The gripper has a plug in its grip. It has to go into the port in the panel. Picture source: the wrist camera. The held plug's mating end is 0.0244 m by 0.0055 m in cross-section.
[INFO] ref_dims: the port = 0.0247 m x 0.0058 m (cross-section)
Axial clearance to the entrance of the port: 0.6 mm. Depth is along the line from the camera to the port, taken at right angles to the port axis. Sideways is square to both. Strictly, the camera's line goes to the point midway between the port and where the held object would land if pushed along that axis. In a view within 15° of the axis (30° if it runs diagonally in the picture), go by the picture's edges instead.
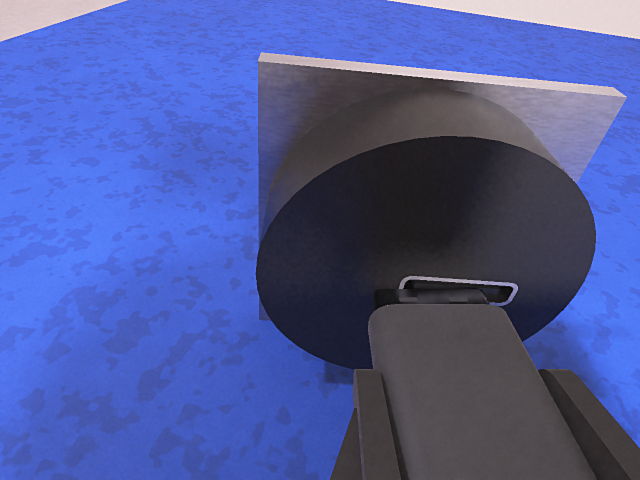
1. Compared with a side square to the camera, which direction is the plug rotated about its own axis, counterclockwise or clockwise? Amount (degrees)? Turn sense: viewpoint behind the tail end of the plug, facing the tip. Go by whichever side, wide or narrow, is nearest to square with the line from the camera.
clockwise, 21°

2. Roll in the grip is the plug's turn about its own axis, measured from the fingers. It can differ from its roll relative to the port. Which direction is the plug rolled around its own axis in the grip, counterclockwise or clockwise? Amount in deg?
0°

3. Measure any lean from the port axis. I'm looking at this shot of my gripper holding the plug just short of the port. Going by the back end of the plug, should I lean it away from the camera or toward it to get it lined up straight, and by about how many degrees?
Away from the camera, 7°

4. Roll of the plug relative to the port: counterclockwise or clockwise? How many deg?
counterclockwise, 5°

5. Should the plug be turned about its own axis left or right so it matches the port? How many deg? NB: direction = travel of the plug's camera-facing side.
right, 5°

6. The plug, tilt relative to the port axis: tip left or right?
left

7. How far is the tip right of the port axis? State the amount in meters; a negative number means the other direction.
-0.0066

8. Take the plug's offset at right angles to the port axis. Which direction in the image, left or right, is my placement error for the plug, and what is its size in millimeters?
Left, 6.6 mm
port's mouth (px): (457, 291)
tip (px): (427, 297)
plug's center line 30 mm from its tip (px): (466, 416)
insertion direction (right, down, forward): [0.01, -0.65, 0.76]
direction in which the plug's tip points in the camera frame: [0.00, -0.54, 0.84]
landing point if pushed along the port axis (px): (427, 295)
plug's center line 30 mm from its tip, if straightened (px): (460, 429)
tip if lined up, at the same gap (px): (457, 293)
